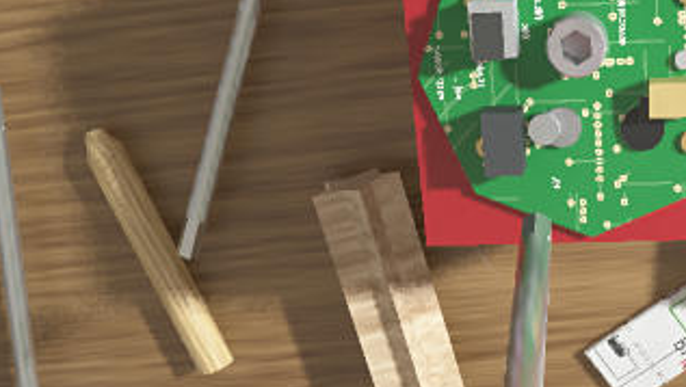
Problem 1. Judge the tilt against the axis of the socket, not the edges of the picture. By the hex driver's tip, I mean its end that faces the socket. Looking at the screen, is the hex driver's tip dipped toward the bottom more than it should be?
No
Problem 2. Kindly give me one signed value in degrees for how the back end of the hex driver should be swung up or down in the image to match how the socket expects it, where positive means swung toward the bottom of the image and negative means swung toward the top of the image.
-4.1°
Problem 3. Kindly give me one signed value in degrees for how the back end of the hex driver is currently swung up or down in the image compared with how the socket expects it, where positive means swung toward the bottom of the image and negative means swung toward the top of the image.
+4.1°
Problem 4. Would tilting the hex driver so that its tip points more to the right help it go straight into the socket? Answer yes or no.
yes
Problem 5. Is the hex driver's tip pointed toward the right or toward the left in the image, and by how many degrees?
Toward the left, 3.2°
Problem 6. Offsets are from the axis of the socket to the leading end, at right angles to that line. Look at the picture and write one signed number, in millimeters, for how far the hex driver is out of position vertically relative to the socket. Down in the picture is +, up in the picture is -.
+26.3 mm
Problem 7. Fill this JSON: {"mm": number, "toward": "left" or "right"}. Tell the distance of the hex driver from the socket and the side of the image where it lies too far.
{"mm": 5.7, "toward": "left"}
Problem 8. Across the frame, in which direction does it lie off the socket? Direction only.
left
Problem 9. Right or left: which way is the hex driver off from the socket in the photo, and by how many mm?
Left, 5.7 mm
